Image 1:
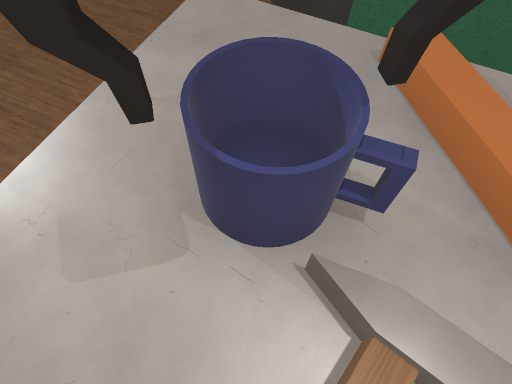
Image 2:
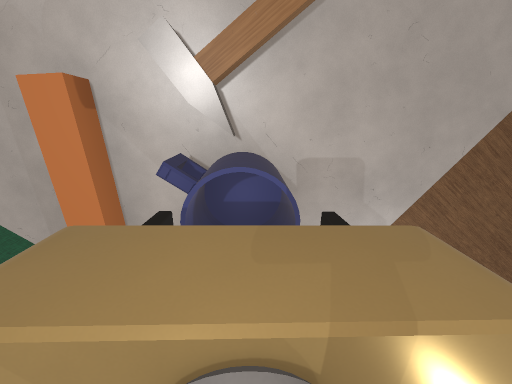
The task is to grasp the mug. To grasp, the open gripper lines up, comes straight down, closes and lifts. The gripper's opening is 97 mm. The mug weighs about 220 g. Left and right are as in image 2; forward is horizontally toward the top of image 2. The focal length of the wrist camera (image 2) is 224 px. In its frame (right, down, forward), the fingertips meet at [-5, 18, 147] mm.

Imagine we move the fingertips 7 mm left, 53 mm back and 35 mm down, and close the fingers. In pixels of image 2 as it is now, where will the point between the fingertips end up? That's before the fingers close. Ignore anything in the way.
[240, 258]

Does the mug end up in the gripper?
No.

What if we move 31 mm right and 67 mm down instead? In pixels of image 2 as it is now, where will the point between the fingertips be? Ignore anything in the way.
[281, 189]

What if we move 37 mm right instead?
[303, 218]

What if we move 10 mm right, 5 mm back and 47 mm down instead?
[259, 201]

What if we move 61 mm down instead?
[247, 191]
